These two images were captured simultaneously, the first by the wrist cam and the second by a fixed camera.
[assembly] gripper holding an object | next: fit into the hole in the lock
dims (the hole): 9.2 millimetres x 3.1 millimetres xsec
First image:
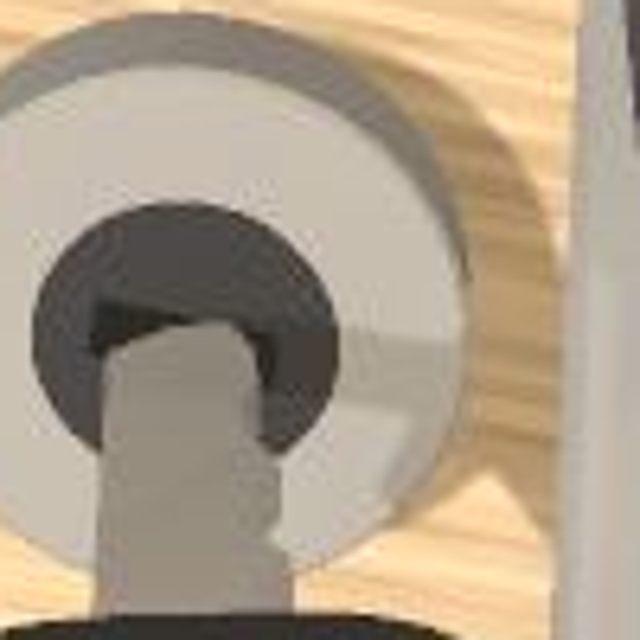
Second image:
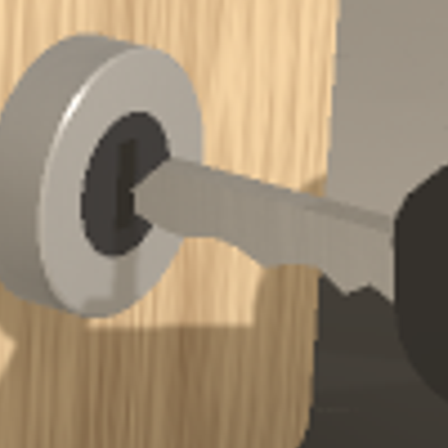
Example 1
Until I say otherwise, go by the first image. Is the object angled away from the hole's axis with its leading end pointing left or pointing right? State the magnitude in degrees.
left, 2°
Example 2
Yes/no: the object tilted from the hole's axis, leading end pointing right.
no
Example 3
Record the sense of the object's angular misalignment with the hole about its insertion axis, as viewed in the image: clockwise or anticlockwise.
anticlockwise
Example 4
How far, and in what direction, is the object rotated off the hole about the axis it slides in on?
14 degrees counterclockwise
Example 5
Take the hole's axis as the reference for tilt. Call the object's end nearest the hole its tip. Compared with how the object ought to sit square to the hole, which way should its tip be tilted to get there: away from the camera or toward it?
Toward it
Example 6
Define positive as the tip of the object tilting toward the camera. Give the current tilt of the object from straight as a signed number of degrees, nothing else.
-2
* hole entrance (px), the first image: (186, 345)
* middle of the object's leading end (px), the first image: (204, 351)
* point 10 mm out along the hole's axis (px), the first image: (177, 440)
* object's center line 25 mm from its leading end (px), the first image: (201, 595)
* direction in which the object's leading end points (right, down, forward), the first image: [-0.09, -0.57, 0.82]
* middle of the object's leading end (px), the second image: (141, 194)
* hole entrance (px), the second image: (125, 184)
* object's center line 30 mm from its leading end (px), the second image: (403, 268)
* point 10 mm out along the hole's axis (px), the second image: (208, 206)
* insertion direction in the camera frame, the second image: [-0.75, -0.20, 0.62]
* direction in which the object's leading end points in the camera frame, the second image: [-0.78, -0.22, 0.59]
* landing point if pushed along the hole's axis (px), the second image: (129, 191)
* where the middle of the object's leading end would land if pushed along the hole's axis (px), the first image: (205, 337)
